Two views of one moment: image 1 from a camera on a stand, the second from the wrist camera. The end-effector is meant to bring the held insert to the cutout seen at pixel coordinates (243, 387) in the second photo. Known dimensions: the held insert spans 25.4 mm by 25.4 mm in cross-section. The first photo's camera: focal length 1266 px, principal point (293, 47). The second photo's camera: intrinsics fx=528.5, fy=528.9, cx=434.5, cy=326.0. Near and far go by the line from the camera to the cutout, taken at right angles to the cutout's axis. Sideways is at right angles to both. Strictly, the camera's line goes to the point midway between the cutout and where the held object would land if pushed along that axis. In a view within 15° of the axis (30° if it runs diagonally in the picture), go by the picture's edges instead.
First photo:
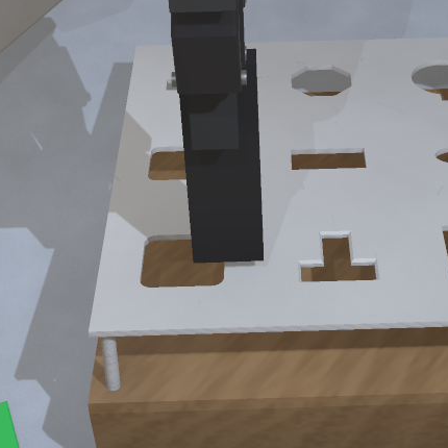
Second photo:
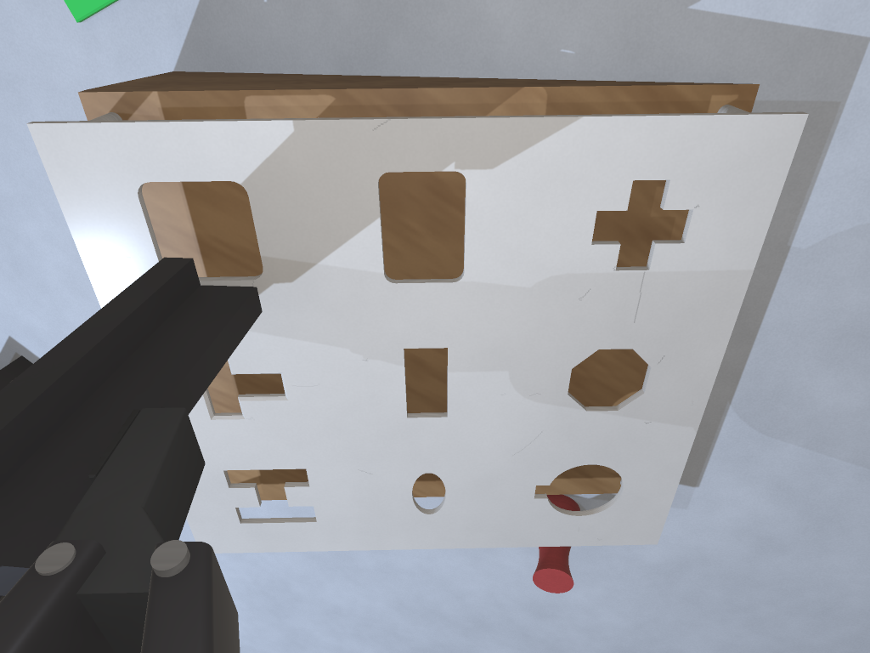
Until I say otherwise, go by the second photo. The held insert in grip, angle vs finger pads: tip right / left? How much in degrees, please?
right, 6°
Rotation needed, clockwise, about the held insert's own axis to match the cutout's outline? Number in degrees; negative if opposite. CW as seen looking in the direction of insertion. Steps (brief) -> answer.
Across its tip, its midline runs from (207, 258) to (227, 334)
Matched to the cutout, that would run from (207, 258) to (227, 334)
So it's rolled about 0°
Answer: 0
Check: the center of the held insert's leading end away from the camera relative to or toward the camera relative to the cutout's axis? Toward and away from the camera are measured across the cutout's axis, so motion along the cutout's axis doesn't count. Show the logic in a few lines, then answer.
The second photo: tip at (217, 298), cutout at (243, 387)
The first photo: tip at (228, 237), cutout at (337, 255)
Let g be the gap along the axis, d the offset away from the second photo's camera, and s the offset to the right in the second photo
s ≈ -19.6 mm
In the second photo it looks -21.3 mm out along the axis: 0.68 g + 0.73 d + 0.05 s = -21.3
In the first photo it looks 6.2 mm out along the axis: 0.78 g - 0.31 d + 0.54 s = 6.2
Solving: g = 7.6 mm, d = -34.9 mm
Answer: toward
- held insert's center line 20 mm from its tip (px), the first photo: (226, 196)
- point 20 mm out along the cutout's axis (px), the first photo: (337, 211)
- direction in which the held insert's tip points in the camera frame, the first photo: [0.01, 0.81, 0.58]
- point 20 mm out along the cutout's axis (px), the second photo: (224, 428)
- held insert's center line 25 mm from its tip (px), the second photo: (174, 346)
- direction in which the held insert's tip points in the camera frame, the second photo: [0.09, -0.54, 0.84]
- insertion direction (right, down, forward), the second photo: [-0.02, -0.54, 0.84]
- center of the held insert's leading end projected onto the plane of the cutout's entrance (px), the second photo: (226, 285)
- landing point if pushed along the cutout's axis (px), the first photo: (229, 253)
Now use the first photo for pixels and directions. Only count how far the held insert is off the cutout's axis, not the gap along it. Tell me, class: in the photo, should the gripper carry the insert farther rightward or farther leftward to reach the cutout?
It should carry it farther rightward.
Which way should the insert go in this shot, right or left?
It should go right.
